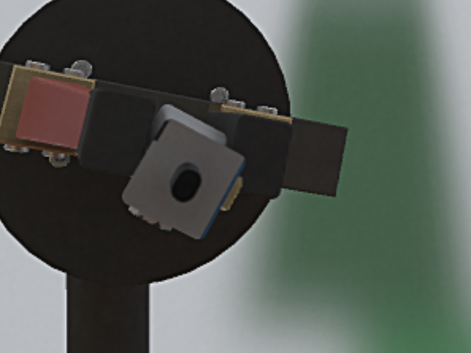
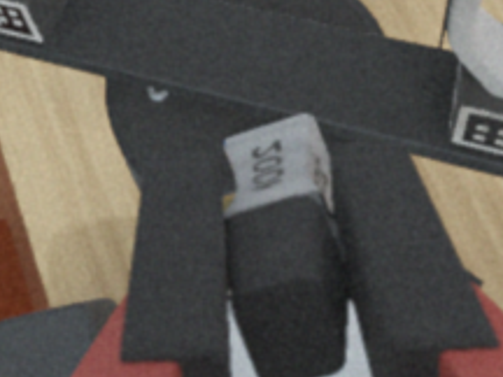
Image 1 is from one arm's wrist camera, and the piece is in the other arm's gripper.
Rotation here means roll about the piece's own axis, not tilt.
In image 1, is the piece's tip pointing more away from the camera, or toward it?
toward

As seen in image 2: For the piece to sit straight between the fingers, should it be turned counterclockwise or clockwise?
clockwise

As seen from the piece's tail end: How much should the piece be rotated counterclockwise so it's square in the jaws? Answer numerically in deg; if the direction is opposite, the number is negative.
-17.1
